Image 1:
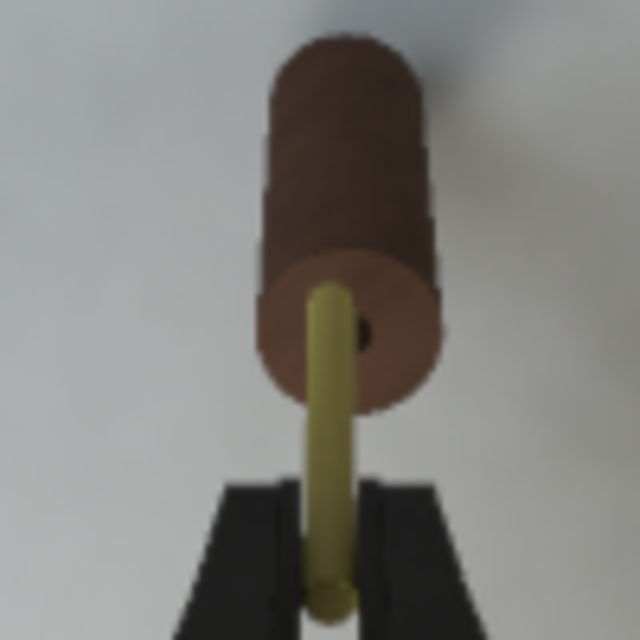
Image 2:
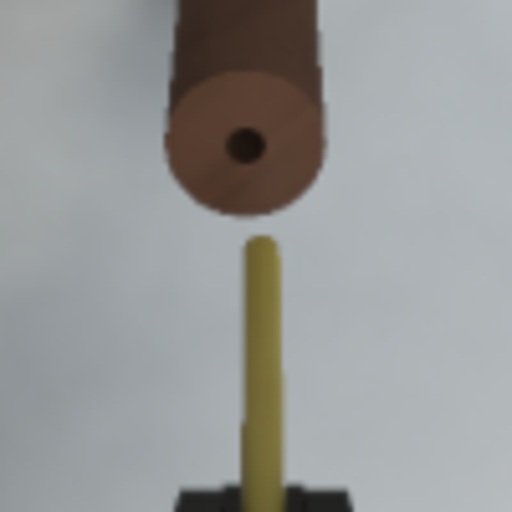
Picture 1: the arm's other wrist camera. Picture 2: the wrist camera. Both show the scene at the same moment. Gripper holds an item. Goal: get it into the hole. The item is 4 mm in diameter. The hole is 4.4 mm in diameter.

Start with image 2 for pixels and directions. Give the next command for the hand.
Tilt the item's rear end 3° closer to the camera, pivoting on its tip. Move the item 2 mm left and 8 mm closer to the camera. Then push it straight in.
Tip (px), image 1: (331, 302)
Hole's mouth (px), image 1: (349, 334)
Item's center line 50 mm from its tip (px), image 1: (329, 590)
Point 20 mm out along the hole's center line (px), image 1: (351, 442)
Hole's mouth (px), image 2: (245, 145)
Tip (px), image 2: (261, 249)
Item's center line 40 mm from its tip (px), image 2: (263, 485)
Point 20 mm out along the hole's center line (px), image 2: (244, 233)
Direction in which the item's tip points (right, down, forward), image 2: [0.00, -0.61, 0.80]
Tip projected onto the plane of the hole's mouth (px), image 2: (261, 210)
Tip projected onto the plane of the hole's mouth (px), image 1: (331, 258)
